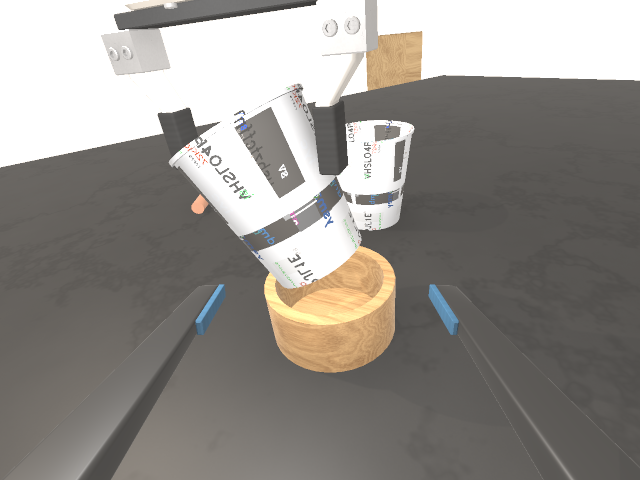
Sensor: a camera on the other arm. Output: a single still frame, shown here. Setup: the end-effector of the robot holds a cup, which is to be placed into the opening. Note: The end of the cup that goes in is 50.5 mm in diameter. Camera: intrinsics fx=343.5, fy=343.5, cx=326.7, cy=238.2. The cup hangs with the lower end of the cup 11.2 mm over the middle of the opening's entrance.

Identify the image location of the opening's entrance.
[329, 277]

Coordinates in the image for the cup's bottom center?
[320, 258]

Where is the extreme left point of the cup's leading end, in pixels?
[281, 280]

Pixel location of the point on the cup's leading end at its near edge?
[318, 279]

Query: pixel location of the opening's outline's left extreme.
[275, 283]

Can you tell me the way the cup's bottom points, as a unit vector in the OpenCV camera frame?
[0.50, 0.82, 0.29]

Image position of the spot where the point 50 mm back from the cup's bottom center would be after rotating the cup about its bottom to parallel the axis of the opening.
[309, 170]

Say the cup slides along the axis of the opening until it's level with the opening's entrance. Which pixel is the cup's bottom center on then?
[322, 275]

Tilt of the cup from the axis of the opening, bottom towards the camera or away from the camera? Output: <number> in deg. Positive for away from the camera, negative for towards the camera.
-12

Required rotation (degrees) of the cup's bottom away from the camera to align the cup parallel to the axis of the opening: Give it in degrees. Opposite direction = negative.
+12

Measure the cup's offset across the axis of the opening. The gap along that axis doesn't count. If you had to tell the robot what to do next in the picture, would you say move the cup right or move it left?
I'd say move it right.

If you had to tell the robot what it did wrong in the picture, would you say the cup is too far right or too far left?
I'd say it's too far left.

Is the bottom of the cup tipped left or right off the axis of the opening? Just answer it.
right

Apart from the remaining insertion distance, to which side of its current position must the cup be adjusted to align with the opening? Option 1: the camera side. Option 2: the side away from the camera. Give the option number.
1

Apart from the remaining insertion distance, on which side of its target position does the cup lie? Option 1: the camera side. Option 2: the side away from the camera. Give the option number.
2
